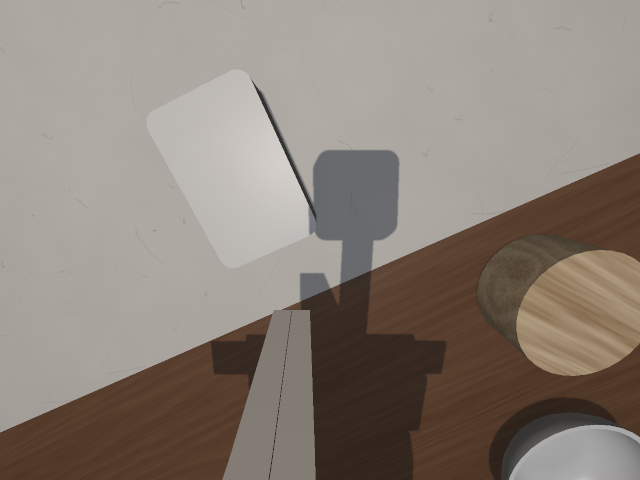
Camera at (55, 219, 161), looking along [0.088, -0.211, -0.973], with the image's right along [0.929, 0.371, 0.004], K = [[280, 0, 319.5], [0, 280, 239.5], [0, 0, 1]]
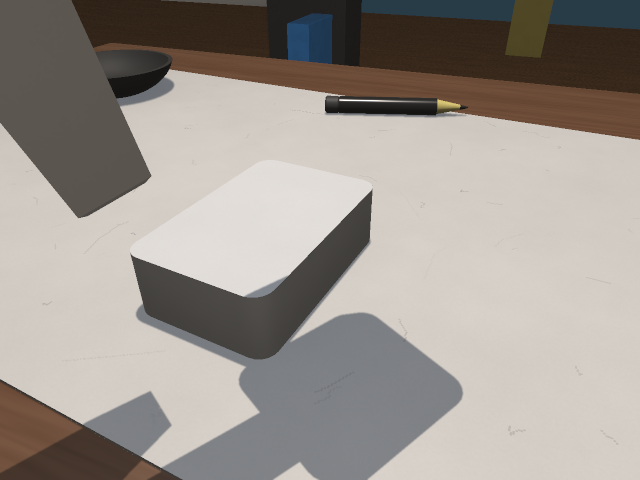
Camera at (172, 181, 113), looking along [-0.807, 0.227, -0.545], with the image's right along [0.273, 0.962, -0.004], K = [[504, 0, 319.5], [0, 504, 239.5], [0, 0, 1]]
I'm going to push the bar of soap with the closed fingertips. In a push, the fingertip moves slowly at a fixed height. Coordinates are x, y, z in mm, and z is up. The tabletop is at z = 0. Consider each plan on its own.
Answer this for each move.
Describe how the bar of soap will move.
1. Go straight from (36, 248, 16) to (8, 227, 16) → It slides, and turns counterclockwise by about 25° (seen from above).
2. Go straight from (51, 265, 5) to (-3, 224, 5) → It slides, and turns counterclockwise by about 35° (seen from above).
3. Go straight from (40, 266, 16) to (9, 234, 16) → It slides, and turns counterclockwise by about 20° (seen from above).
